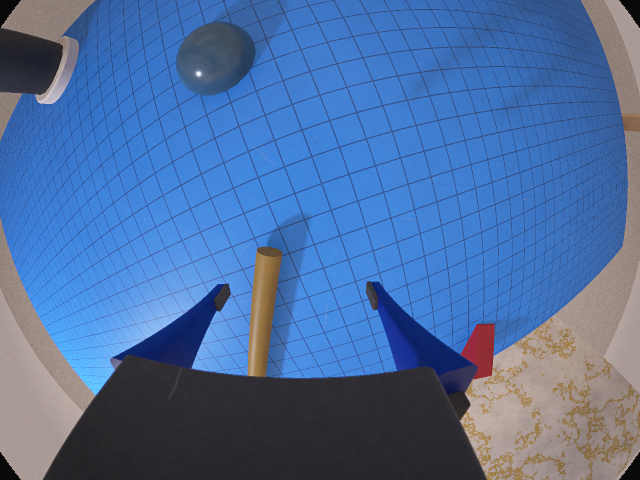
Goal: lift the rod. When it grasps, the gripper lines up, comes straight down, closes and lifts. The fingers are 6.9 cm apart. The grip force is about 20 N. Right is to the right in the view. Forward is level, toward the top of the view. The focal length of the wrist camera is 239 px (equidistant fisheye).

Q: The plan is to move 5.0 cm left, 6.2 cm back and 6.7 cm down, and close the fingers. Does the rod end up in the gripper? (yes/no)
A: yes

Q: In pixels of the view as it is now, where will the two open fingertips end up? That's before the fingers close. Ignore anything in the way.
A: (212, 311) and (286, 313)

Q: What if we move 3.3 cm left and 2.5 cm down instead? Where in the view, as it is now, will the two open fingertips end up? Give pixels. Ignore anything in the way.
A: (195, 267) and (300, 267)

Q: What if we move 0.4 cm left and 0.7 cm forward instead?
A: (220, 275) and (358, 273)

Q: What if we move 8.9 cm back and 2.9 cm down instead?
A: (261, 366) and (347, 366)

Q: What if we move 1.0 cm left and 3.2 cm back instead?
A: (224, 334) and (343, 335)

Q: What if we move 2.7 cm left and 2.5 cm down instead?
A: (204, 267) and (312, 267)

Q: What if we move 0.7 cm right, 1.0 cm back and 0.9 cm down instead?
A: (249, 296) and (373, 294)
